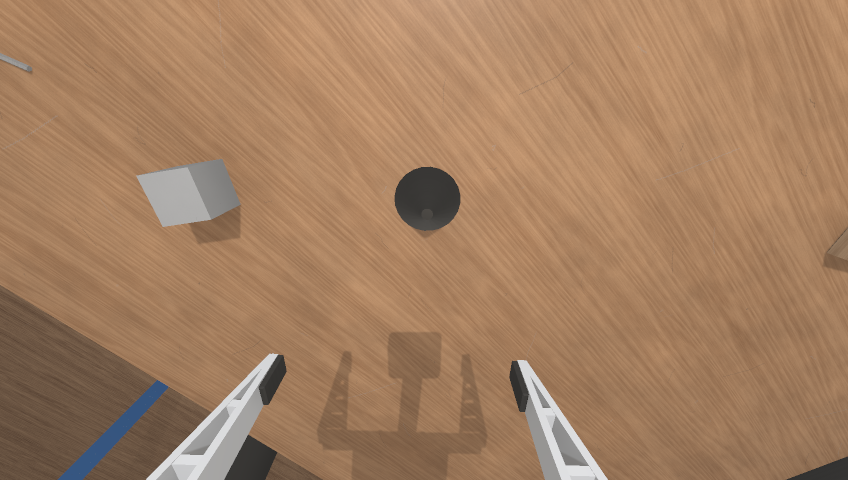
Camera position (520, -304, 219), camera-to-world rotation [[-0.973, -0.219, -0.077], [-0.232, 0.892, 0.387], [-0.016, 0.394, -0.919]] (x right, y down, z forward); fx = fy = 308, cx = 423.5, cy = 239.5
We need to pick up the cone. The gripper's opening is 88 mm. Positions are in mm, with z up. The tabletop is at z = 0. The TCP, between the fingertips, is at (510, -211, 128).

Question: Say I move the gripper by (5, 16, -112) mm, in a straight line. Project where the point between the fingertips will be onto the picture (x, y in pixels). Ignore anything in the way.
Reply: (401, 263)

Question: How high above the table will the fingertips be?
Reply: 16 mm

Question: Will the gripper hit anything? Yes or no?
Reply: No

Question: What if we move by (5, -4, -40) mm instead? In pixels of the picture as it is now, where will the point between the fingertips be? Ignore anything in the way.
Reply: (397, 296)

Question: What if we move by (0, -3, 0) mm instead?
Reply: (399, 360)

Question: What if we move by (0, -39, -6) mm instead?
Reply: (420, 274)

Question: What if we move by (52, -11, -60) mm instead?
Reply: (319, 247)

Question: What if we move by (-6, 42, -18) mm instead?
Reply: (395, 402)

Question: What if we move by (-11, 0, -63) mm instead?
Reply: (425, 285)
